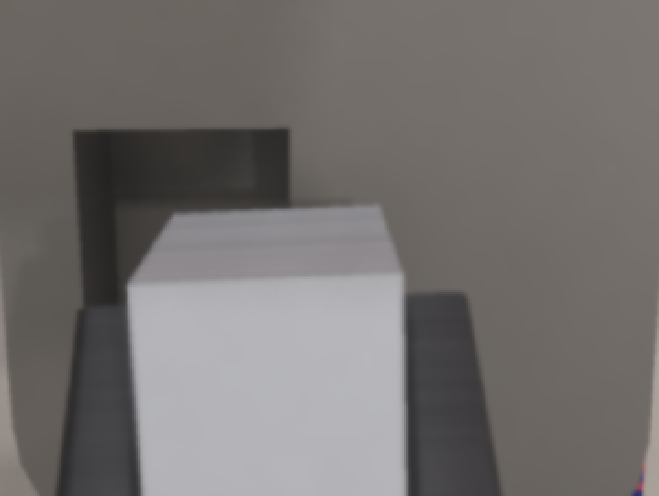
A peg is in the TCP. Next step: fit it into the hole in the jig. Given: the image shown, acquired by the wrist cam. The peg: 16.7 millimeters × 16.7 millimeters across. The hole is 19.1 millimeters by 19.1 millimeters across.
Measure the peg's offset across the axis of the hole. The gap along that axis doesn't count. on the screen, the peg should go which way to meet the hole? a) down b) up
b

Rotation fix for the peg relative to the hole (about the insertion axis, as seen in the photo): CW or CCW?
CW

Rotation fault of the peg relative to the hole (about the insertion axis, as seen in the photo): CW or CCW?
CCW

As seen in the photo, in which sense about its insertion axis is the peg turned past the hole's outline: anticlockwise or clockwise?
anticlockwise

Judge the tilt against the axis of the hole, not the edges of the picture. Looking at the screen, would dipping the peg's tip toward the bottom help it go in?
No

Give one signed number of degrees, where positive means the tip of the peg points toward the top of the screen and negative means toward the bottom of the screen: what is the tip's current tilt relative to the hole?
-2.0

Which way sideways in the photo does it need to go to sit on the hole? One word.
left

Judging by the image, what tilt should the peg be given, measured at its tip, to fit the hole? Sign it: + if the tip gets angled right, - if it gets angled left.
6.8°

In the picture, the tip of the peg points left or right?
left
